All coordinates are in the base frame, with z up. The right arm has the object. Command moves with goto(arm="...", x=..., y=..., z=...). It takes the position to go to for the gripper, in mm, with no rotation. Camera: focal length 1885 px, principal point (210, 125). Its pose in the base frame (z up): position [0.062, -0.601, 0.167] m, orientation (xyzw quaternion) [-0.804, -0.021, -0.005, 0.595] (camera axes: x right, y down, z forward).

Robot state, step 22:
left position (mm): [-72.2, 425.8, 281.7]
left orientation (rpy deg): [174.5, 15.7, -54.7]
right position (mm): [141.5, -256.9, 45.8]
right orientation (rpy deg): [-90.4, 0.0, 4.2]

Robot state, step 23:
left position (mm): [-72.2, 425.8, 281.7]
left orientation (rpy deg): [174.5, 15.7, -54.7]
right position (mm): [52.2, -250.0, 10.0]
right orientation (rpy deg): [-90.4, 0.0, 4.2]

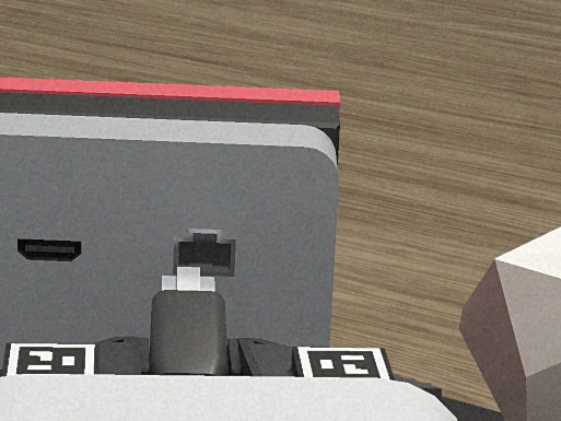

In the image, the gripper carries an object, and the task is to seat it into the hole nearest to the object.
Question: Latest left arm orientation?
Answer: [174.5, 15.7, -54.7]
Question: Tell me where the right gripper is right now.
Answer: [52.2, -250.0, 10.0]
